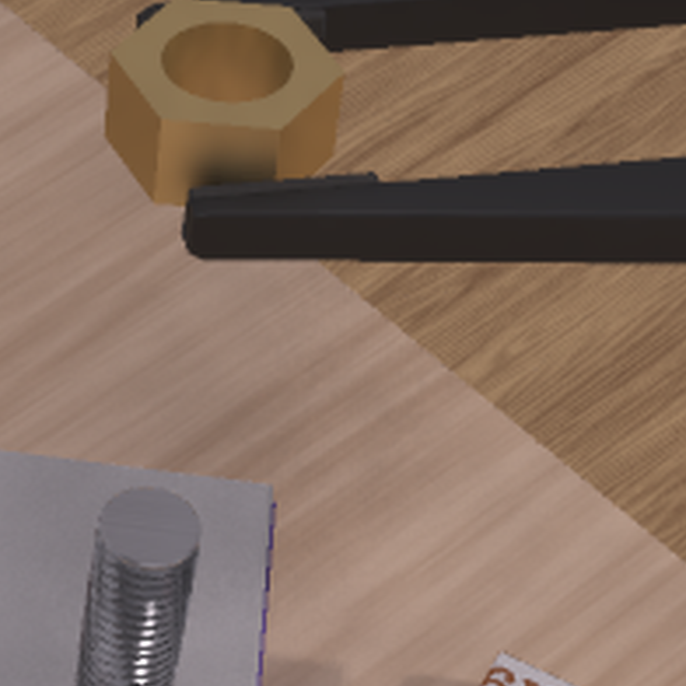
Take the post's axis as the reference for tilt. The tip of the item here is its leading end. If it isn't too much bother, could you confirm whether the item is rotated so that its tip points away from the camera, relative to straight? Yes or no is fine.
No
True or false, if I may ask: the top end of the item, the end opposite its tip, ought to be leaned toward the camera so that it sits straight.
True
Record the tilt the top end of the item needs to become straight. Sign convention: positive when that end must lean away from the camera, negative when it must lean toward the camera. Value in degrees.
-7°
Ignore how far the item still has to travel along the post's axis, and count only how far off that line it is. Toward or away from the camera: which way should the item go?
Away from the camera
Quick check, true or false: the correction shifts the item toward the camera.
False
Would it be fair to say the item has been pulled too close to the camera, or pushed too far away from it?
pulled
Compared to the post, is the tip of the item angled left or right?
Right.
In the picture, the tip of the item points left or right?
right
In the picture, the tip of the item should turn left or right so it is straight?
left
